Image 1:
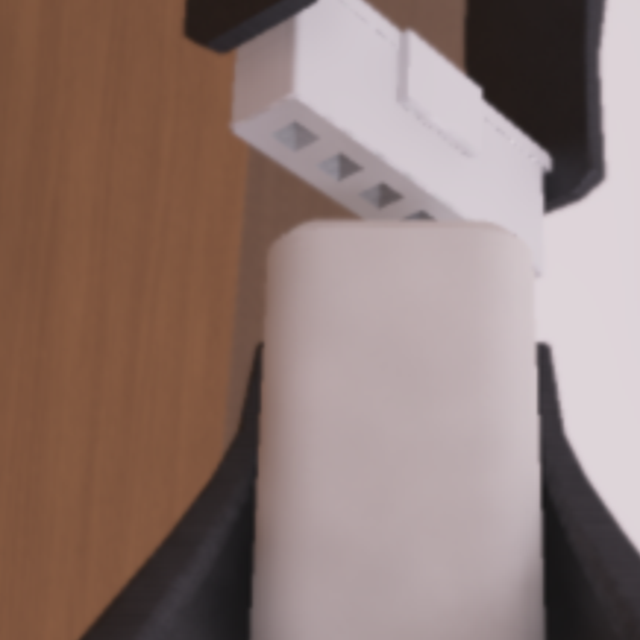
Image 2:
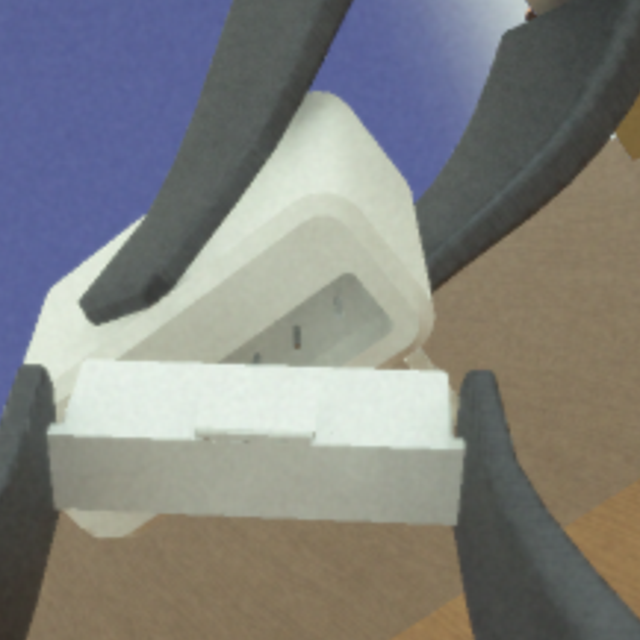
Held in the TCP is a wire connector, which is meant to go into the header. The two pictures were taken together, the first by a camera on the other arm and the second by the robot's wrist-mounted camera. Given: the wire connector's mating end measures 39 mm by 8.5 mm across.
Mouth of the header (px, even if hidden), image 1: (379, 334)
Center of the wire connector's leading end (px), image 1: (400, 209)
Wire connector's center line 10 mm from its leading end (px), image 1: (402, 126)
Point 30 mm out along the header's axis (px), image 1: (382, 83)
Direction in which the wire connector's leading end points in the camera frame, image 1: [0.00, 0.92, -0.40]
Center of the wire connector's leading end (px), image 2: (263, 398)
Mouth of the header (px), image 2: (236, 394)
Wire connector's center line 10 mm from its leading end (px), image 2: (257, 448)
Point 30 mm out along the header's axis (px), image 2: (226, 541)
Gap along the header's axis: 11 mm
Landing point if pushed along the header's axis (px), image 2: (265, 352)
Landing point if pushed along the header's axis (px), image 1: (400, 307)
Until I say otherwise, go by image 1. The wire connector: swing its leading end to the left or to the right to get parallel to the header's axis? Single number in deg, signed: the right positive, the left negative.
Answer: 0
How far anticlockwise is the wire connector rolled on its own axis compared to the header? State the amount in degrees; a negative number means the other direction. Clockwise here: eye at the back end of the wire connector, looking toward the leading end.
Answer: -39
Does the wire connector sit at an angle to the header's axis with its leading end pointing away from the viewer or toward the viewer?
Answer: Toward
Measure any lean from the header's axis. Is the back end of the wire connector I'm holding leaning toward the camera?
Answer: No.
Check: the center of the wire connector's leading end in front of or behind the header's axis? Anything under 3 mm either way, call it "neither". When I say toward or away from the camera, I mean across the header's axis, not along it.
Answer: In front
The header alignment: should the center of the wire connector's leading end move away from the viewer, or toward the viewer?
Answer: Away
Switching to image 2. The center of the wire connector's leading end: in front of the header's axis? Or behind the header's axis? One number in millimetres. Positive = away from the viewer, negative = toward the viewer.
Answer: -6
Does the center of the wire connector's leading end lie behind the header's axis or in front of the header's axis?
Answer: In front
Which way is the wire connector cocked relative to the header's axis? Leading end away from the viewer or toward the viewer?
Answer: Toward
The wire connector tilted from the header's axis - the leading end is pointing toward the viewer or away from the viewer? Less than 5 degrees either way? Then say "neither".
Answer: neither
